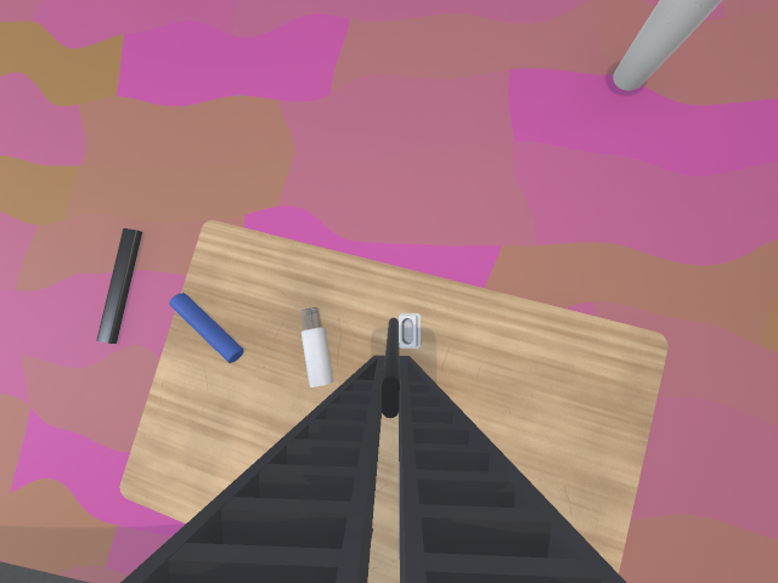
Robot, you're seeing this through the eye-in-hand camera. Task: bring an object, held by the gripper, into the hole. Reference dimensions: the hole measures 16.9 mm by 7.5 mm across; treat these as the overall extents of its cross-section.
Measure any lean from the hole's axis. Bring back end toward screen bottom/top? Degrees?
Toward screen top, 14°

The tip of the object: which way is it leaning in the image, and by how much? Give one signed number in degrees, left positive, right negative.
6°

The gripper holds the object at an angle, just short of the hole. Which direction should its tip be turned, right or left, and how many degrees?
Right, 6 degrees

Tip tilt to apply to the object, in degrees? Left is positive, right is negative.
-6°

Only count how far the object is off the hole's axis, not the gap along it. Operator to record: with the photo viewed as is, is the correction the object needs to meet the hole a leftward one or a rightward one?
Rightward
